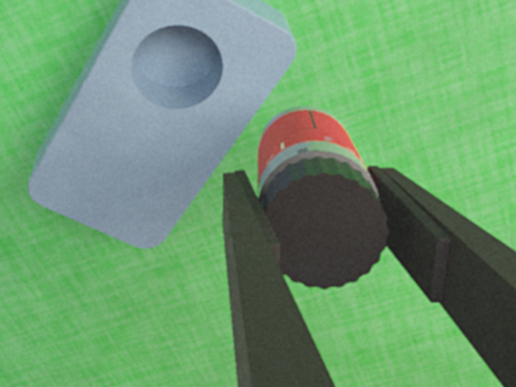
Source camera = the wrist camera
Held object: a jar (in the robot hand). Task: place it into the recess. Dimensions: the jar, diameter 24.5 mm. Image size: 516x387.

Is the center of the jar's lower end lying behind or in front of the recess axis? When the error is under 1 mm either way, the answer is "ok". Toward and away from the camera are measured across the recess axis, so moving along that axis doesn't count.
behind
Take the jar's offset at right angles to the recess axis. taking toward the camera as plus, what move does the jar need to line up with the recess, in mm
+23.4 mm
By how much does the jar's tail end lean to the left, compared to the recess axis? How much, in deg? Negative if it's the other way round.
+3.6
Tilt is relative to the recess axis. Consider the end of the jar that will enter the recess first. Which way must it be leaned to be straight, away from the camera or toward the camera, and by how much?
Toward the camera, 18.2°
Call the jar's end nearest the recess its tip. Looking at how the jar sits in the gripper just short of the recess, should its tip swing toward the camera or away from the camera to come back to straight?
Its tip should swing 18.2° toward the camera.
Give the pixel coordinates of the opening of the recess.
[176, 68]
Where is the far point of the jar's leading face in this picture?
[308, 183]
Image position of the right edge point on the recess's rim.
[222, 58]
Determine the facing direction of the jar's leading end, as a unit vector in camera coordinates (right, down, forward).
[0.16, -0.25, 0.95]
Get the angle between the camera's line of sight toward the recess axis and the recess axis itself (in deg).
24.8 deg
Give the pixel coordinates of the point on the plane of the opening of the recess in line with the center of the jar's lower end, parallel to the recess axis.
[292, 117]
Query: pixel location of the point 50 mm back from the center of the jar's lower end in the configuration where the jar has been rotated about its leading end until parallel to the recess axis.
[342, 268]
